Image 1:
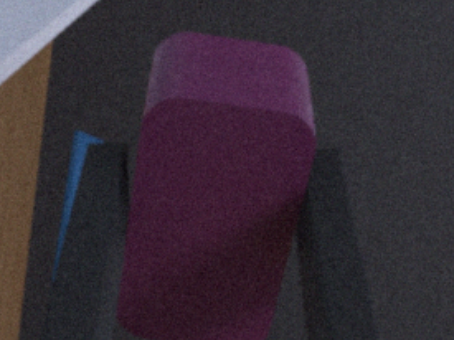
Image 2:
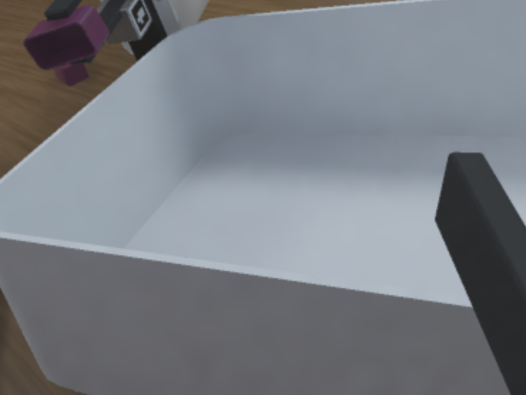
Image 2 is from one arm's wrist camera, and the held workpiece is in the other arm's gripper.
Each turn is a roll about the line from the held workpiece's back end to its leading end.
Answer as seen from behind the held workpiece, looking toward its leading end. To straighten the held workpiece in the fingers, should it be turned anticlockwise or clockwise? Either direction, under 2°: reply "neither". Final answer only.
Anticlockwise
